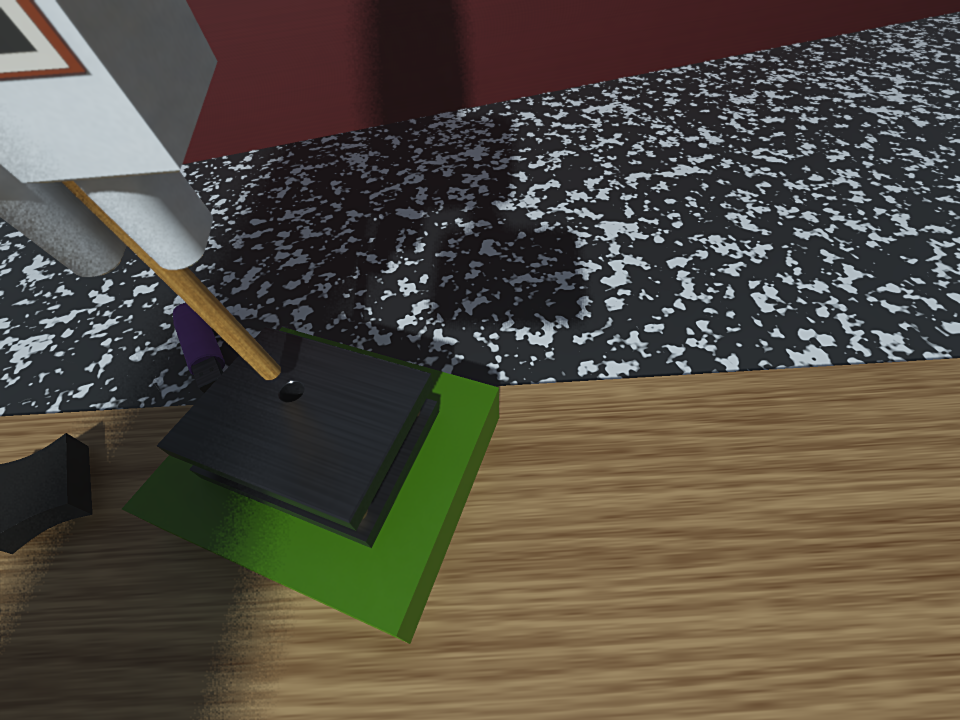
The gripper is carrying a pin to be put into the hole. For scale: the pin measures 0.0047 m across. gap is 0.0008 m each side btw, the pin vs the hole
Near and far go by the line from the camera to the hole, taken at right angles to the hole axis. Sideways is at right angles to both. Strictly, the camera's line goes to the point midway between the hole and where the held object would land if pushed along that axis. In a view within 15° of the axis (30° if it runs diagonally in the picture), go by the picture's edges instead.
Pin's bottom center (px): (271, 372)
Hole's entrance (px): (291, 391)
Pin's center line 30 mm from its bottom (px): (189, 287)
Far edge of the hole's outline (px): (286, 384)
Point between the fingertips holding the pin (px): (148, 244)
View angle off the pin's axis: 46.4°

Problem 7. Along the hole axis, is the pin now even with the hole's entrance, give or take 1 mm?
No
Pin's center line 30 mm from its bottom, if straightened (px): (206, 279)
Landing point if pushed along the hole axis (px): (281, 385)

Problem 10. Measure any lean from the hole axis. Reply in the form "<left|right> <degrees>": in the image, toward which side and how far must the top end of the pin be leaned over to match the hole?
right 6.4

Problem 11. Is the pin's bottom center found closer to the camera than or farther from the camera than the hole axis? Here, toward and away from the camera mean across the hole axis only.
Farther

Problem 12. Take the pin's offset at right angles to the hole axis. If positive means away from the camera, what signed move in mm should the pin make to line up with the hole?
-3.8 mm
